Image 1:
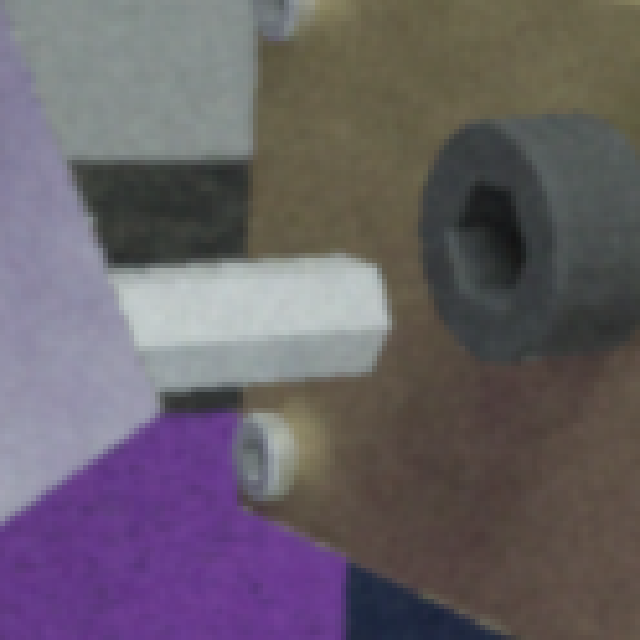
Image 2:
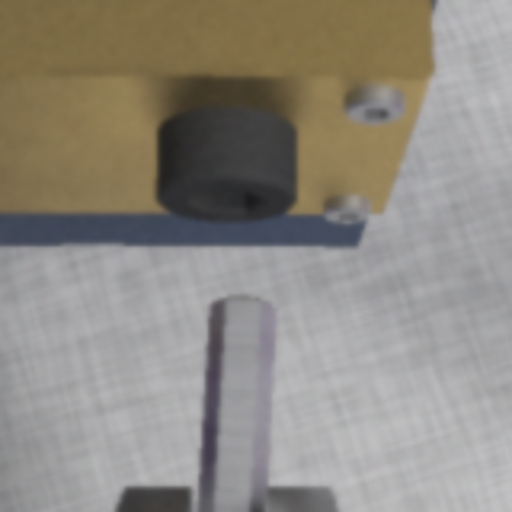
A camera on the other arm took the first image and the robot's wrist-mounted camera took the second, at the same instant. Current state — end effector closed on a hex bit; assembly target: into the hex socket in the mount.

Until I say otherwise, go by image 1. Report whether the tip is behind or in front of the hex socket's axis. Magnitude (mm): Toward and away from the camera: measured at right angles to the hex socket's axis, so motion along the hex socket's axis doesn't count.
1 mm in front

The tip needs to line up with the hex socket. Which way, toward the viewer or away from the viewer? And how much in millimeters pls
1 mm away

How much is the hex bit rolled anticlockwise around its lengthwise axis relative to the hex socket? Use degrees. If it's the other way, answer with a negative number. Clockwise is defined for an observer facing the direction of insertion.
-1

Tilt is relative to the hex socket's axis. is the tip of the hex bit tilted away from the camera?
no

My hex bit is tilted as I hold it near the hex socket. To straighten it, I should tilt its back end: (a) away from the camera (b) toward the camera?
b

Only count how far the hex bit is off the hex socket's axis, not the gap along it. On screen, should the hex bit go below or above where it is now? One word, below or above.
above

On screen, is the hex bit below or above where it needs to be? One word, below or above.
below
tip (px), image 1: [363, 313]
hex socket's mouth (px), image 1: [485, 242]
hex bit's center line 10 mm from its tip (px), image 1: [220, 324]
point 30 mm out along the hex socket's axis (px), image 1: [69, 282]
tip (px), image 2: [243, 302]
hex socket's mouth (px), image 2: [226, 202]
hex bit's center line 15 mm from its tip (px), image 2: [235, 439]
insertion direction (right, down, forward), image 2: [0.01, -0.98, 0.18]
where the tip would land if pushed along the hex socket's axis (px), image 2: [244, 211]
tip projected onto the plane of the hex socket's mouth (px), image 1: [501, 298]
